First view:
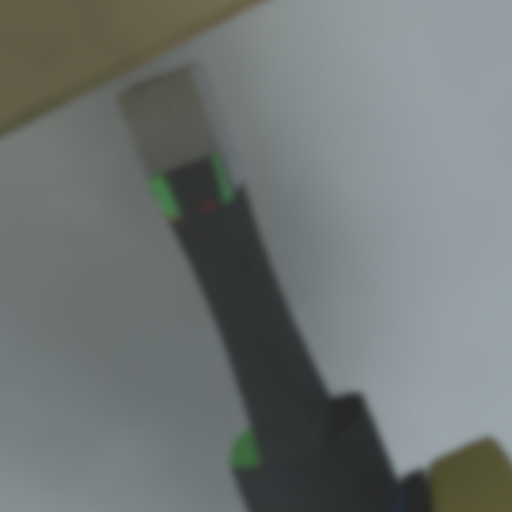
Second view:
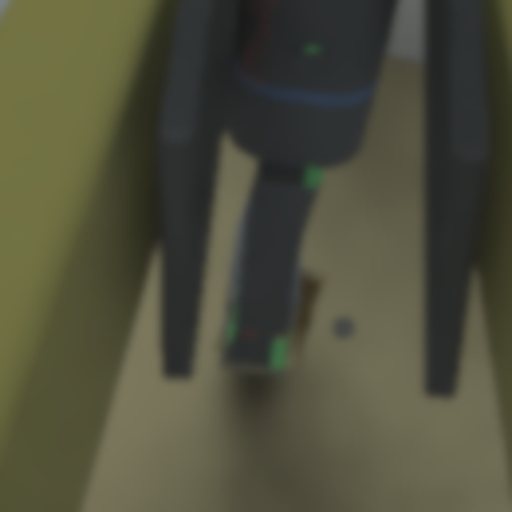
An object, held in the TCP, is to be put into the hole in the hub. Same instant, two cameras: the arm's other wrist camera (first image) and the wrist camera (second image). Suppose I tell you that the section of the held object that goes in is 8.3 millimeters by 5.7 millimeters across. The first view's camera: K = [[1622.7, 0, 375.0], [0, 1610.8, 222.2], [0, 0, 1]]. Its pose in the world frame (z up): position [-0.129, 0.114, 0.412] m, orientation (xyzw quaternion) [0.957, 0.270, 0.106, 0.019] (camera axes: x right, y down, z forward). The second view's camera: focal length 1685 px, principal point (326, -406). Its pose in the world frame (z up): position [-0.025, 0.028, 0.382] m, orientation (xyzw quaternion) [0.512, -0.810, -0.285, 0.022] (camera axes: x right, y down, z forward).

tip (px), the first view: (159, 77)
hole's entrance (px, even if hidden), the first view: (138, 55)
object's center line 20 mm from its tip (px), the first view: (257, 325)
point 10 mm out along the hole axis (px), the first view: (201, 171)
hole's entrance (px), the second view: (271, 311)
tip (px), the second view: (254, 331)
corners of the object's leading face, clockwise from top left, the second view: (228, 287), (288, 295), (282, 376), (219, 368)
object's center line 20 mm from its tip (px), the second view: (282, 178)
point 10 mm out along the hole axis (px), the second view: (271, 236)
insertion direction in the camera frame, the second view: [-0.02, 0.86, 0.50]
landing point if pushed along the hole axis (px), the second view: (255, 346)
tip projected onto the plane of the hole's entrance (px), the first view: (146, 52)
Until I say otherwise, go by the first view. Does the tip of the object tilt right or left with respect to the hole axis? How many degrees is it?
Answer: 6.9 degrees right
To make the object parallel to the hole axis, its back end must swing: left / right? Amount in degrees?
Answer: 6.9 degrees right
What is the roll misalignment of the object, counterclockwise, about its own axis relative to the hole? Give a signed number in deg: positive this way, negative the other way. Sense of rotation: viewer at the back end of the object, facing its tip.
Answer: 12.2
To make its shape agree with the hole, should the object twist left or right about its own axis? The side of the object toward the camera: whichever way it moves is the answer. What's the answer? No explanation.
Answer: right
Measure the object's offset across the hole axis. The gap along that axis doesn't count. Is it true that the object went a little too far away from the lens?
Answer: No
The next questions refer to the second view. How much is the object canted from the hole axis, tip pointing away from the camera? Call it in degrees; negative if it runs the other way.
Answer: 1.6
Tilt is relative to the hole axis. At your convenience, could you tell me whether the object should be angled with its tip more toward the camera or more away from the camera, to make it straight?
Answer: Toward
